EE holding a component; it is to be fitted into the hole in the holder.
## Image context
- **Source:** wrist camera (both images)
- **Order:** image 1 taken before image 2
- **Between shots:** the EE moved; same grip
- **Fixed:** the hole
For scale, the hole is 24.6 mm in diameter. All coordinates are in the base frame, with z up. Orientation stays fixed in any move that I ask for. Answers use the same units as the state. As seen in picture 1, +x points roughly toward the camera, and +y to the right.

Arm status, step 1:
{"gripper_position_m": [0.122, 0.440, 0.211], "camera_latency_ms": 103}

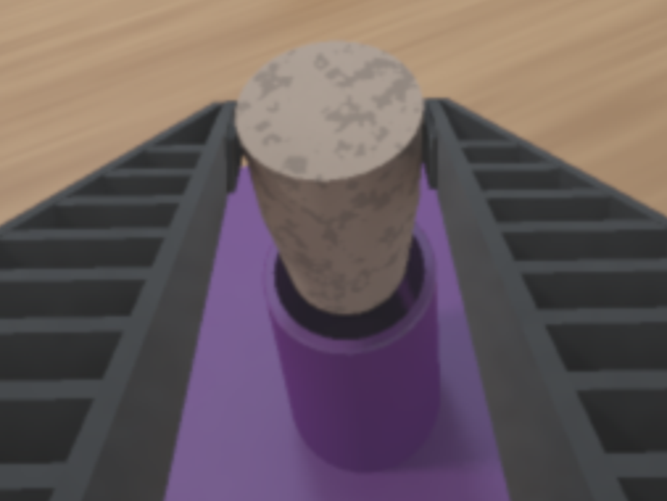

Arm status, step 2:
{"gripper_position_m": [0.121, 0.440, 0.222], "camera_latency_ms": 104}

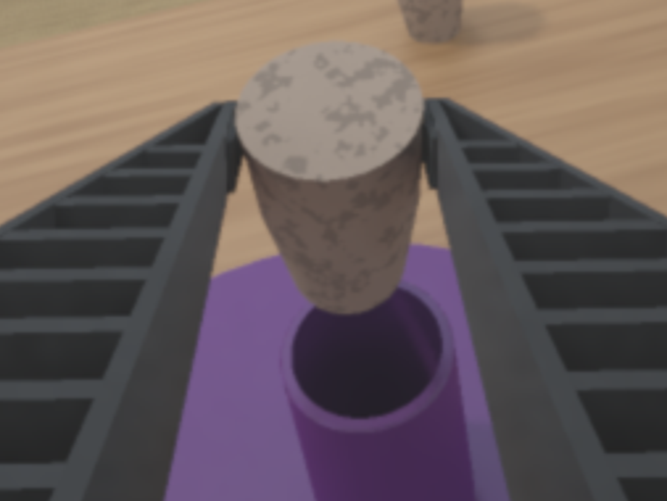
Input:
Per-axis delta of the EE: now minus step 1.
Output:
[-0.001, 0.000, 0.011]
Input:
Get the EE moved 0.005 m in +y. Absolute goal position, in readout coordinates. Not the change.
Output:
[0.121, 0.445, 0.222]
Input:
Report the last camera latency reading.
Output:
104 ms
